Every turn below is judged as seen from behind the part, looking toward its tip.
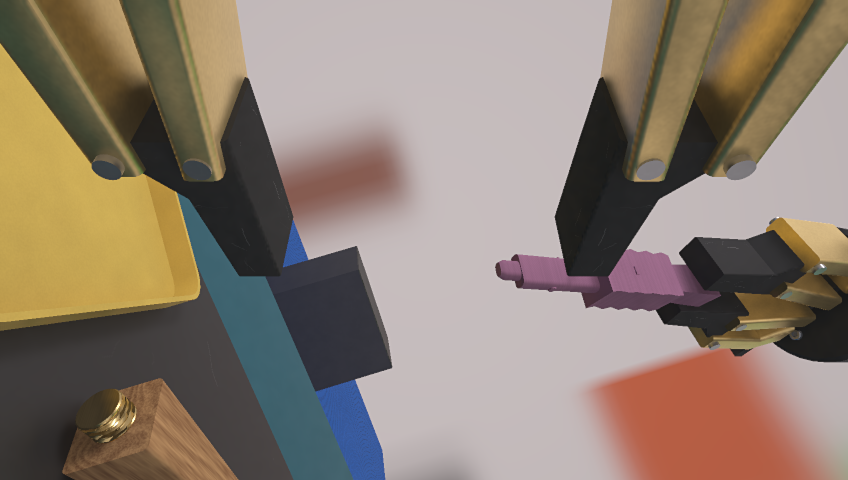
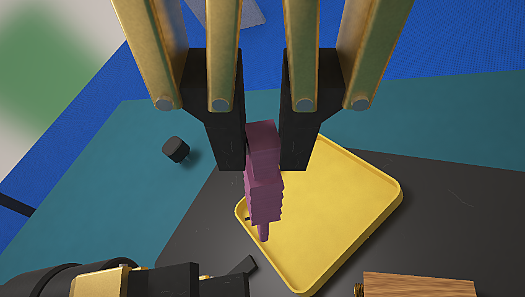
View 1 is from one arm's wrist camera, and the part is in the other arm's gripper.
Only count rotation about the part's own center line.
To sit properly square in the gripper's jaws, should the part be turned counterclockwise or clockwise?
clockwise
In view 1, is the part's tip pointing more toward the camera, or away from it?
toward
